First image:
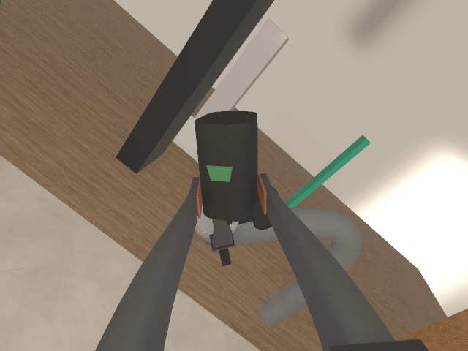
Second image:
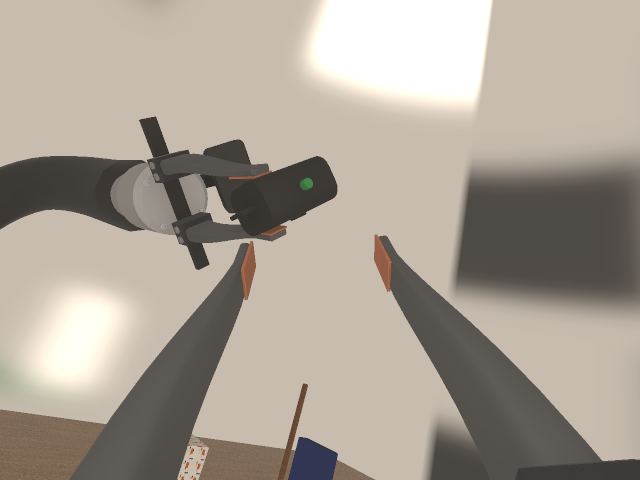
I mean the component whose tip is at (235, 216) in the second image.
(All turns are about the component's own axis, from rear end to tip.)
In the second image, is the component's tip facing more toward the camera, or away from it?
toward
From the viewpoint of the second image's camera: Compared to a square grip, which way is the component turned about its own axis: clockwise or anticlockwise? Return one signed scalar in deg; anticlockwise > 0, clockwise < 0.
17.9
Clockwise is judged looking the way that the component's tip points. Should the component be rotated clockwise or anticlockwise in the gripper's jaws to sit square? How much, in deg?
17.9 deg anticlockwise
